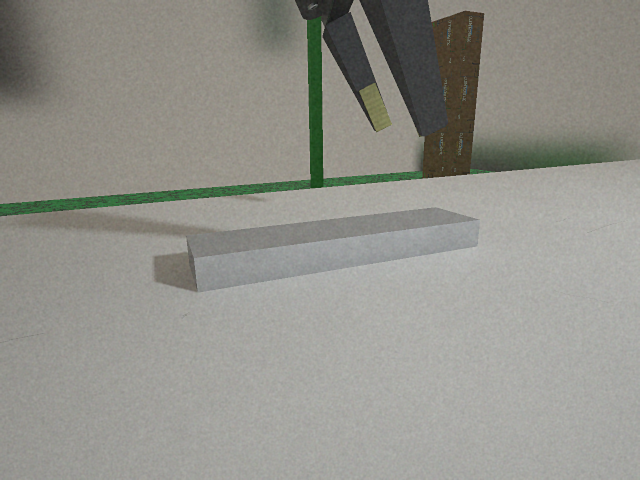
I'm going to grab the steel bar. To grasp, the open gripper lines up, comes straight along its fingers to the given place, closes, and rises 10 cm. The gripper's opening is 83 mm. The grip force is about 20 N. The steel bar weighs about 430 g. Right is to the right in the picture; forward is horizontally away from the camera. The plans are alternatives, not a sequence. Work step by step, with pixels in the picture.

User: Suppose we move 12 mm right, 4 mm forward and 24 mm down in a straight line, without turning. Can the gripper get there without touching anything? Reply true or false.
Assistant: Path of the gripper's tip: (402, 129) to (424, 179)
Height above the table: 54 mm to 30 mm
Nothing is in the way.
Answer: true

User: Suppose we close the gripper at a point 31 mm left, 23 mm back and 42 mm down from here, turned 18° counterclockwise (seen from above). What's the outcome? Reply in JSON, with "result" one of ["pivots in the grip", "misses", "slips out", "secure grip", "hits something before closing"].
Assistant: Open fingertips: (308, 212) and (387, 259)
Their height above the table: 12 mm
Way in: clear.
The fingers overlap it by 3 mm from their tips.
Width at the pads: 31 mm
Once gripped, the pads press on it head-on.
Weight: about 430 g
Center of mass: (340, 241)
The pads can hold that.
Answer: {"result": "secure grip"}

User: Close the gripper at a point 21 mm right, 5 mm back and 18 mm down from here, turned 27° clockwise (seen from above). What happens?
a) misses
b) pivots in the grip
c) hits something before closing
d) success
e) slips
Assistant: Open fingertips: (434, 180) and (459, 160)
Their height above the table: 37 mm
Way in: clear.
Between the pads: nothing. They close 24 mm short of it.
Answer: a

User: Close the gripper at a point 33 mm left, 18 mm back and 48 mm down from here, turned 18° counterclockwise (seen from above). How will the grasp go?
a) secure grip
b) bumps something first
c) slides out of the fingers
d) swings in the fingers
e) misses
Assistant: Open fingertips: (304, 221) and (378, 271)
Their height above the table: 6 mm
Way in: clear.
The fingers overlap it by 10 mm from their tips.
Width at the pads: 32 mm
Once gripped, the pads press on it head-on.
Weight: about 430 g
Center of mass: (340, 241)
The pads can hold that.
Answer: a

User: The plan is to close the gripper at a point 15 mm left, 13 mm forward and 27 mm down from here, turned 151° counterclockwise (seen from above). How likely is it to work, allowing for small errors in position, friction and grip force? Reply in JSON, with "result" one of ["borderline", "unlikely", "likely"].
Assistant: Open fingertips: (332, 198) and (388, 175)
Their height above the table: 27 mm
Way in: clear.
Between the pads: nothing. They close 13 mm short of it.
Answer: {"result": "unlikely"}
